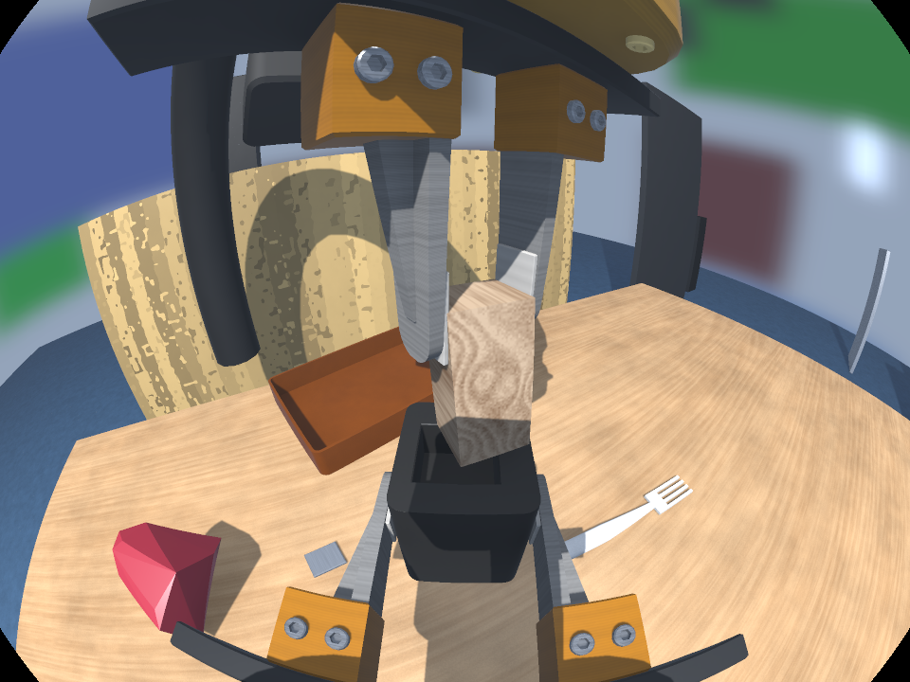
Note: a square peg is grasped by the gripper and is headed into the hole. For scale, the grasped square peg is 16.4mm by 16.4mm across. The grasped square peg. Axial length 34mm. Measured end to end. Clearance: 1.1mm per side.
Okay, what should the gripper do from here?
Tilt the square peg's back end 4° to the right and 4° nearer to the camera, pivoting on its tip. Twist it 22° clockwise, as seen from its back end. Shift the square peg 5 mm to the left and 3 mm nearer to the camera. Then slide it straight in.

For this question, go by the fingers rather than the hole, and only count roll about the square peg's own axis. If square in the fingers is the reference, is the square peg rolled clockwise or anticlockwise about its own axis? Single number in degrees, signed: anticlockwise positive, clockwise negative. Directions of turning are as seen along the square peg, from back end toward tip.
-17

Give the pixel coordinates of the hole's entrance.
(457, 451)

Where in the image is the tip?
(481, 434)

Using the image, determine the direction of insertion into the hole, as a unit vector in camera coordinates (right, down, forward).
[0.01, 0.88, 0.47]

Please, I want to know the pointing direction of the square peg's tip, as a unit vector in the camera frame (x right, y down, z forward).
[0.07, 0.91, 0.40]

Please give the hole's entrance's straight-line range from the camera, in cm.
7.9 cm

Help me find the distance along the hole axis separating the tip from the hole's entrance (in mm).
3 mm

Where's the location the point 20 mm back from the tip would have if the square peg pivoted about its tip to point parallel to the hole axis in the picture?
(484, 361)

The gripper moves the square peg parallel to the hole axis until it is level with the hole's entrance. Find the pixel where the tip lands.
(480, 442)
